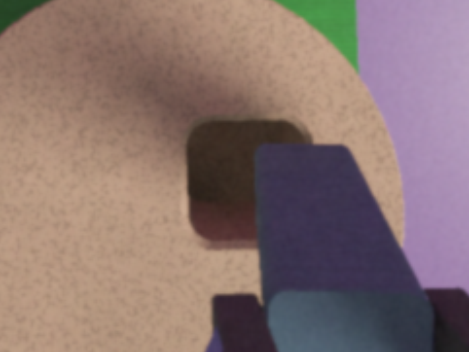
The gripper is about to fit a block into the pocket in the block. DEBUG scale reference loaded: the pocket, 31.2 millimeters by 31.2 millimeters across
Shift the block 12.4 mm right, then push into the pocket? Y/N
No. That move goes the wrong way. Tilt the block's back end 7 degrees right and 3 degrees toward the top of the picture, pivoting on its tip. Move the block 12.4 mm left. Then slide it straight in.
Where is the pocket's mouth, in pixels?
[247, 181]
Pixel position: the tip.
[304, 190]
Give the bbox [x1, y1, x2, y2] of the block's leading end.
[253, 143, 354, 239]
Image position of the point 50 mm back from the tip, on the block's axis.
[325, 275]
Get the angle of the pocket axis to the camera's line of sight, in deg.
16 degrees
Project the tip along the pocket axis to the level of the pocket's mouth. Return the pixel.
[295, 180]
